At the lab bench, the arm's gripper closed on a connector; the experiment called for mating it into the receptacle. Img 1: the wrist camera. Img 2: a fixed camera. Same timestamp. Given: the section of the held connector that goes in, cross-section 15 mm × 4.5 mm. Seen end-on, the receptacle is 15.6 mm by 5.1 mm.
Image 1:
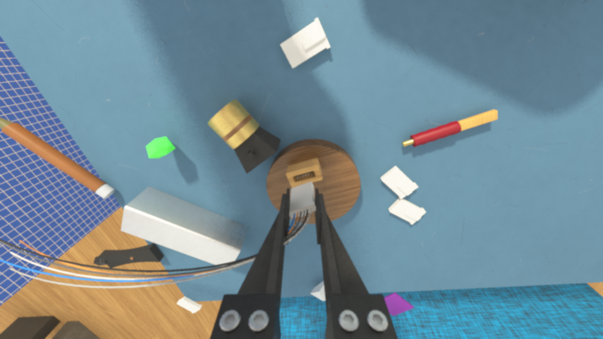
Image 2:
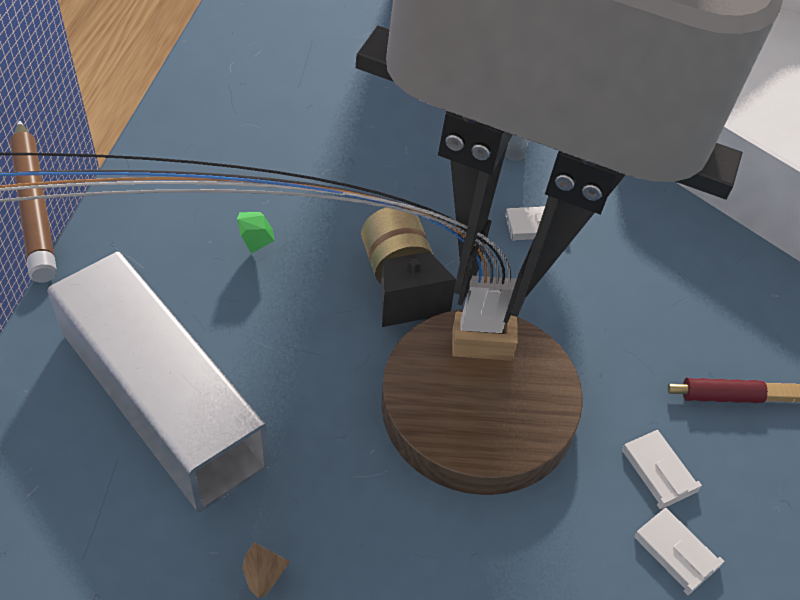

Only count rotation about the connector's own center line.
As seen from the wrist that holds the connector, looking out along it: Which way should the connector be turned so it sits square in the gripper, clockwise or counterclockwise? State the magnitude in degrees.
Clockwise, 22.3°

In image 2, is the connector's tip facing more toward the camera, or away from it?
Away
